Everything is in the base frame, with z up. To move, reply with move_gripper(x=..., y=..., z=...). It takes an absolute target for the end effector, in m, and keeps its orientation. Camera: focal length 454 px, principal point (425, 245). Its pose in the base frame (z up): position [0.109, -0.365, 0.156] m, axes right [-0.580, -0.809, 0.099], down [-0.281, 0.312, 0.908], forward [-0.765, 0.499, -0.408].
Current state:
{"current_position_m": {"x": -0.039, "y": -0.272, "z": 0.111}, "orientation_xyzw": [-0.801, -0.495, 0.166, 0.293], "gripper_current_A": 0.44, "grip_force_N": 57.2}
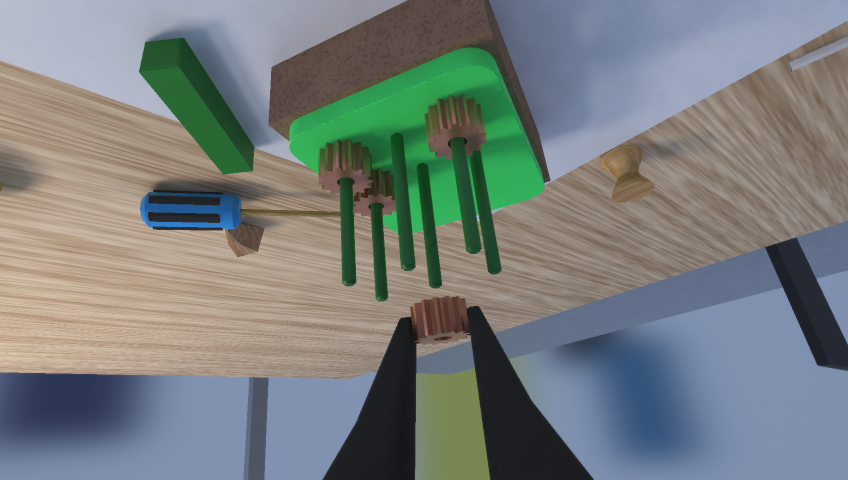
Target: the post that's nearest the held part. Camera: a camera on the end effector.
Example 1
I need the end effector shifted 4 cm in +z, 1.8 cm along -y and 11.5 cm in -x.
move_gripper(x=-0.154, y=-0.290, z=0.151)
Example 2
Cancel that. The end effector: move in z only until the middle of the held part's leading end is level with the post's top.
move_gripper(x=-0.039, y=-0.272, z=0.104)
